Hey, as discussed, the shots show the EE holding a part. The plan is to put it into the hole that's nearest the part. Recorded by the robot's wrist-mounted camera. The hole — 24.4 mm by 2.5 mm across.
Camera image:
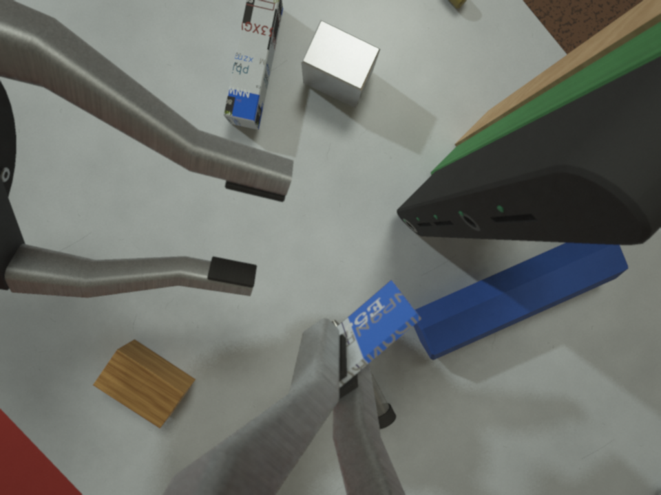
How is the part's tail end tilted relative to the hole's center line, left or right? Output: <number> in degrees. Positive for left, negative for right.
5

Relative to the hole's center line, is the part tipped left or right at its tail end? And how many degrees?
Left, 5°

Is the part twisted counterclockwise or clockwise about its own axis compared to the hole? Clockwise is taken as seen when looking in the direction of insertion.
Clockwise

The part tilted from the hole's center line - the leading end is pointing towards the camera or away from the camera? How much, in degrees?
Towards, 4°

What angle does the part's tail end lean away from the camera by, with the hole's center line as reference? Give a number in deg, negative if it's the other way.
4

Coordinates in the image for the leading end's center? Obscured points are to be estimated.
(405, 297)

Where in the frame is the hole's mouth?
(511, 219)

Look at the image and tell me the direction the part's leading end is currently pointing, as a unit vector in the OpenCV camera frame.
[0.75, -0.66, -0.09]

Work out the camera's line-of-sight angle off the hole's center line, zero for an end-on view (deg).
71°

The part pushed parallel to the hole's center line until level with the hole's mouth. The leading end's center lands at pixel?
(495, 206)

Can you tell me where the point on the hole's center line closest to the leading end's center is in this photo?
(419, 311)

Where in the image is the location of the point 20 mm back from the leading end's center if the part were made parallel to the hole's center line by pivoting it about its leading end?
(353, 348)
